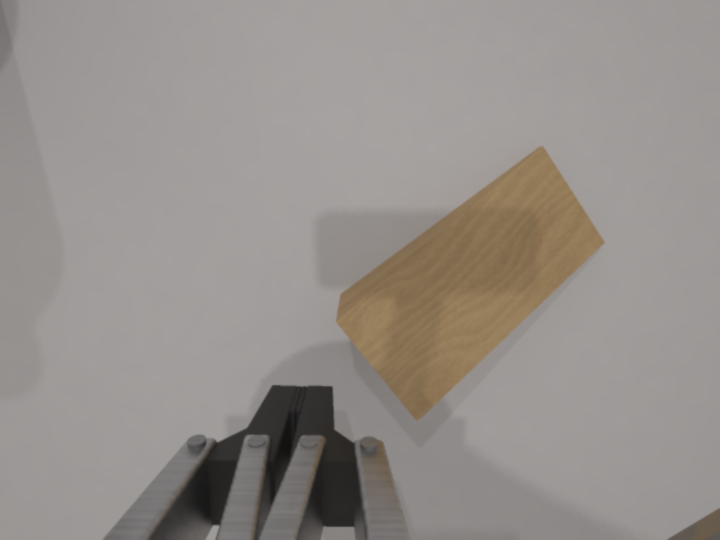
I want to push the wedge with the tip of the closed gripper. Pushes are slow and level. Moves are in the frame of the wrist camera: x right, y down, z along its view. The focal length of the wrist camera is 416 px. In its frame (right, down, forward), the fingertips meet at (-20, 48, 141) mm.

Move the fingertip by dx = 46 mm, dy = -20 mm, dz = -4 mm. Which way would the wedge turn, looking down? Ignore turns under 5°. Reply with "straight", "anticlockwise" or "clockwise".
anticlockwise
